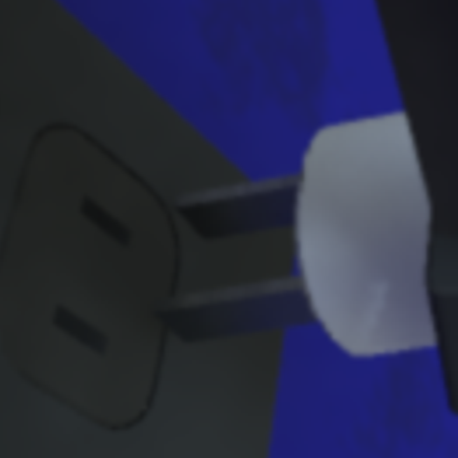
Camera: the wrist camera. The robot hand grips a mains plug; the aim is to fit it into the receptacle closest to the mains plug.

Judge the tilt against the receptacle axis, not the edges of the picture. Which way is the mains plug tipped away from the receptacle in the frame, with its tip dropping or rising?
rising
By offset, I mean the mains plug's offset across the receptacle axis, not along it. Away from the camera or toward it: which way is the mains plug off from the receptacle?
away
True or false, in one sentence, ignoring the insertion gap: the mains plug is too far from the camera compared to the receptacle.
True, it is too far from the camera.
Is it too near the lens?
No
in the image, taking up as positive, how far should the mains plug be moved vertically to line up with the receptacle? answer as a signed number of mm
+1.8 mm
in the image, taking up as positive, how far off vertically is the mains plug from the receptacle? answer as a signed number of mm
-1.8 mm
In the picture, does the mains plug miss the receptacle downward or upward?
It misses downward in the picture.
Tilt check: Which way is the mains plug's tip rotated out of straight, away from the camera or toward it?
The tip is rotated 5° toward the camera.
